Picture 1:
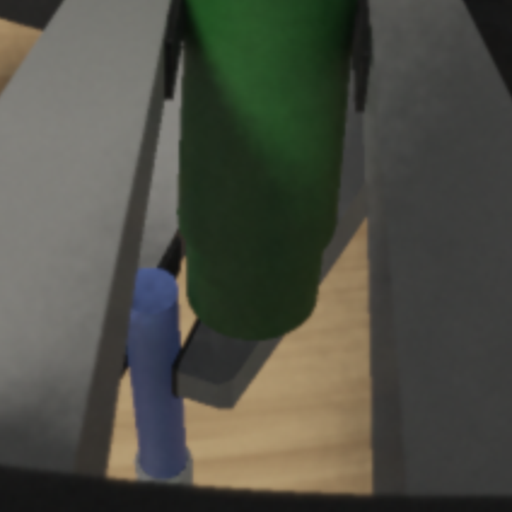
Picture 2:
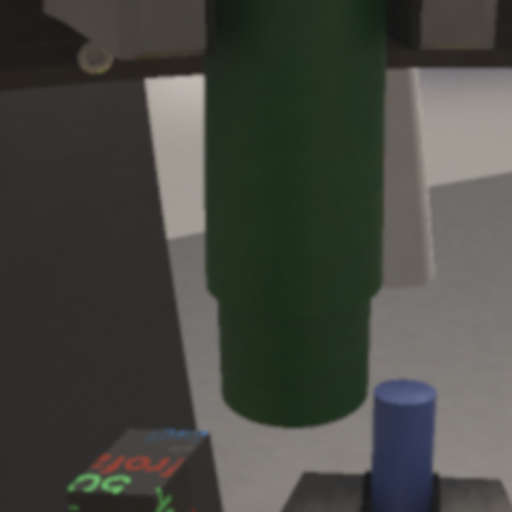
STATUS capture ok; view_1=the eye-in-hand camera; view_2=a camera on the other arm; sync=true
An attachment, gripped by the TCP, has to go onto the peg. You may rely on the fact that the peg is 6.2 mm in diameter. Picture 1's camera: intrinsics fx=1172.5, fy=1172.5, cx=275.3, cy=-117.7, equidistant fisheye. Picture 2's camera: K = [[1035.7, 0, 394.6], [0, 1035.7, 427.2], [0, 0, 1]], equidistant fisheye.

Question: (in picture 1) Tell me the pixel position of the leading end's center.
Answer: (251, 292)
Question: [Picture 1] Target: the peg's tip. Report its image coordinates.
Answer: (149, 290)
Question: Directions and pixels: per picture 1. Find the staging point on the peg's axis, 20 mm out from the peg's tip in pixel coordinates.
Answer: (140, 164)
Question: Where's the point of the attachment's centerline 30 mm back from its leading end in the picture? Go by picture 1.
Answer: (266, 67)
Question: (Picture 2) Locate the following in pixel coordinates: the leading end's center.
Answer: (294, 392)
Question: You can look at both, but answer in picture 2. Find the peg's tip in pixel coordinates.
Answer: (405, 391)
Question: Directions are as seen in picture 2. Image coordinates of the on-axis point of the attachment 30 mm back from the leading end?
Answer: (294, 74)
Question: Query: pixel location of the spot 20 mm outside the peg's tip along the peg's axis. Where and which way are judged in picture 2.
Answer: (412, 187)
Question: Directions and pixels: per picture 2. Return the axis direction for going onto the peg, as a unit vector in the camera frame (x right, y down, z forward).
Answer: [-0.03, 0.90, 0.43]
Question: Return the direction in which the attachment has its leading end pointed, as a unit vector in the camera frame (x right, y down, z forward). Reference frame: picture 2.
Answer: [-0.04, 0.86, 0.51]
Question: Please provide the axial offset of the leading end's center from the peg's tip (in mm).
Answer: 0.8 mm
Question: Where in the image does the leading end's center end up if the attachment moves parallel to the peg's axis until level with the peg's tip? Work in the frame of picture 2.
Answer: (294, 400)
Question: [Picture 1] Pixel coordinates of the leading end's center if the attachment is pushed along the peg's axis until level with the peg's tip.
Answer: (251, 297)
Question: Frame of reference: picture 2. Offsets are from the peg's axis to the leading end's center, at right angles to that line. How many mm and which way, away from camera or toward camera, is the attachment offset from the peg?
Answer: 2.5 mm toward the camera.
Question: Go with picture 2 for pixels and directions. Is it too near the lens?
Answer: Yes
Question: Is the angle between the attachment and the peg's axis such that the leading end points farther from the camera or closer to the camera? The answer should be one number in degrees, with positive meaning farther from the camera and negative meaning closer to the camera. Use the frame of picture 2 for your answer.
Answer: +6
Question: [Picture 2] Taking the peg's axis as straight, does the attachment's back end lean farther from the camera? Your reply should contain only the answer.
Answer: No
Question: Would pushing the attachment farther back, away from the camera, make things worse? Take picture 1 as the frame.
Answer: No
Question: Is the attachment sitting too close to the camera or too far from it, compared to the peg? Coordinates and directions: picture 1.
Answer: Too close
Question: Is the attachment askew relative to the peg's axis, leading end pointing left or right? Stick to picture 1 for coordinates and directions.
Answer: Left
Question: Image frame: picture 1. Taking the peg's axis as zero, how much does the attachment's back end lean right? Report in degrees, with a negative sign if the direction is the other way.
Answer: +2
